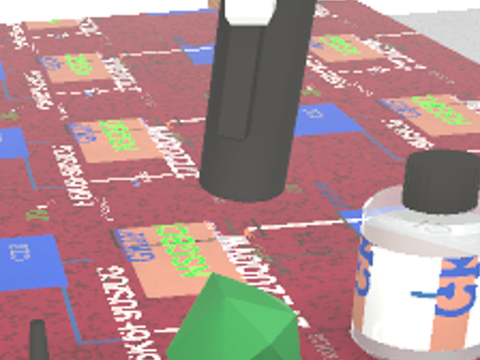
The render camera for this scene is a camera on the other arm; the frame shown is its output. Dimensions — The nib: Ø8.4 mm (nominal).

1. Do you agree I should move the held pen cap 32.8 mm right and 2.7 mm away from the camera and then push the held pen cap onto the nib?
No. That move goes the wrong way. Tilt the held pen cap's upper end 5° left and 5° away from the camera, pivoting on its leading end. Move the held pen cap 32.8 mm left and 2.7 mm away from the camera. Then guide it straight on.
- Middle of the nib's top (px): (37, 322)
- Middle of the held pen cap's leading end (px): (241, 185)
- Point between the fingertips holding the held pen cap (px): (258, 5)
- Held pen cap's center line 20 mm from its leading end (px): (260, 51)
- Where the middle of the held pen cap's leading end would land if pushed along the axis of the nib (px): (235, 324)
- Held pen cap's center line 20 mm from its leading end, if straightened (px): (247, 47)
